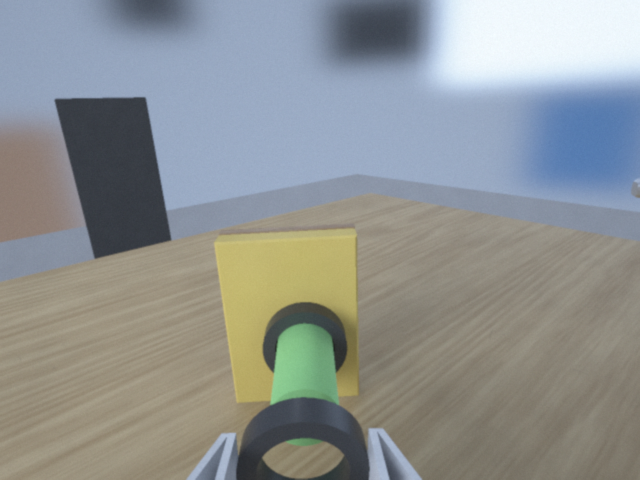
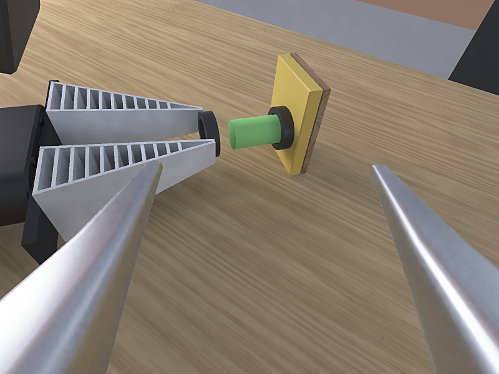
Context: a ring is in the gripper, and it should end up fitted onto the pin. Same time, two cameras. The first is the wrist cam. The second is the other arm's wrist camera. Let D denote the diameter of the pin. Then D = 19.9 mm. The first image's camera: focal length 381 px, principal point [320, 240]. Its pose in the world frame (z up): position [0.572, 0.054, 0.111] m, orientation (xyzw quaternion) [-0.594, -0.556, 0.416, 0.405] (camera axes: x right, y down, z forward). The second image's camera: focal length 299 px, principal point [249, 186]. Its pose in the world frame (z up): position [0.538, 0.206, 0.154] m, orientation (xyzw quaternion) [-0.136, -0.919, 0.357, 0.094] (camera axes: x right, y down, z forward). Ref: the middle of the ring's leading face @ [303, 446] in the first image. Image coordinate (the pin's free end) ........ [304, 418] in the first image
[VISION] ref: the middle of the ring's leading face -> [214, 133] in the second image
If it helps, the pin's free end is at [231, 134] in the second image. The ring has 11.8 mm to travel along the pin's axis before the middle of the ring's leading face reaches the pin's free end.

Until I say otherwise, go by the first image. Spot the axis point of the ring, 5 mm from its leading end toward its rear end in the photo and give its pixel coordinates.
[303, 464]

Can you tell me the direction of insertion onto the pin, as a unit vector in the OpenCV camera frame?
[-0.03, -0.32, 0.95]

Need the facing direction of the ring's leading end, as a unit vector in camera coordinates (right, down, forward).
[-0.05, -0.32, 0.95]

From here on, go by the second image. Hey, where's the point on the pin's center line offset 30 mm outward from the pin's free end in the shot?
[187, 141]

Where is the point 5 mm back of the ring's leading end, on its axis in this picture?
[207, 135]

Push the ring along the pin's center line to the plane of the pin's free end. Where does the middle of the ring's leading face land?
[231, 131]

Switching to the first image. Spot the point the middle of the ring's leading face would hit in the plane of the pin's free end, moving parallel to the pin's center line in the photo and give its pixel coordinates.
[303, 410]

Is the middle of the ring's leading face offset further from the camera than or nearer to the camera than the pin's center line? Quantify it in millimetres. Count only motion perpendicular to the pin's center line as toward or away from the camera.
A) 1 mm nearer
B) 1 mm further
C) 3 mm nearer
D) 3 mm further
C

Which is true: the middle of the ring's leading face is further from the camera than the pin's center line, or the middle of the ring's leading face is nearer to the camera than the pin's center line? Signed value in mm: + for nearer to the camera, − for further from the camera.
3

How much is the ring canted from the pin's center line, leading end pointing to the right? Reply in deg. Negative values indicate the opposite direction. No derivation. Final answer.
-1

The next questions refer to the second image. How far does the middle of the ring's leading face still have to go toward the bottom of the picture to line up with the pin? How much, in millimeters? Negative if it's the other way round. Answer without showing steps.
2

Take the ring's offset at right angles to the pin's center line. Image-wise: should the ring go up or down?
Down
